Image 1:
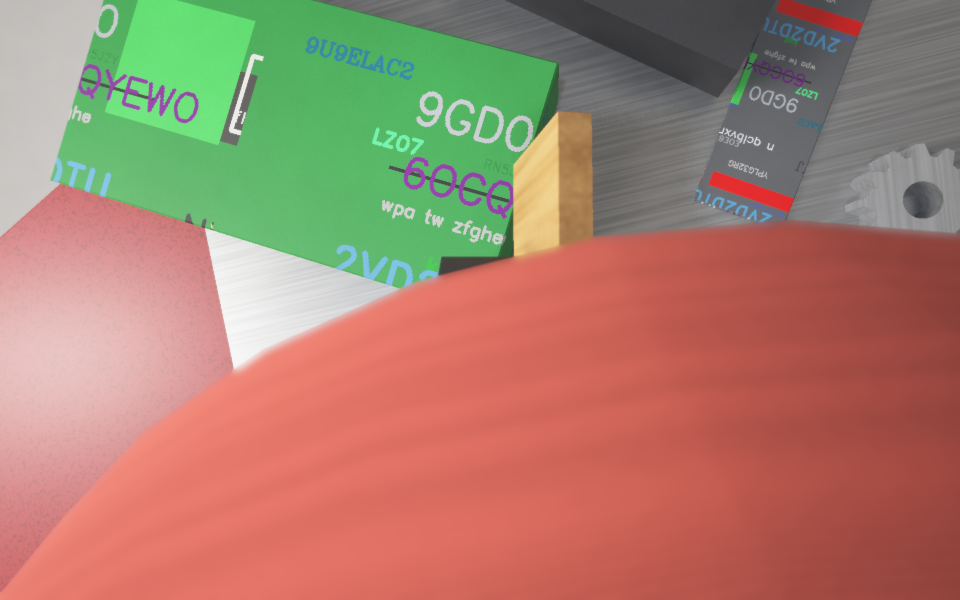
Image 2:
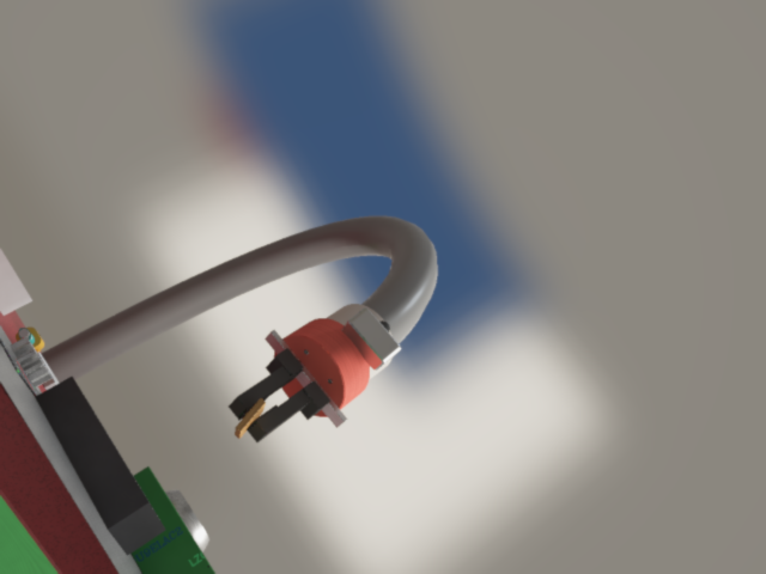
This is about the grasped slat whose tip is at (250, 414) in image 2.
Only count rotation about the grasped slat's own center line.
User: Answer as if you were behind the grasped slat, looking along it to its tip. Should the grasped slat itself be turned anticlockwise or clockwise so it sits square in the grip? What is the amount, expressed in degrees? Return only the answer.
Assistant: 11° anticlockwise
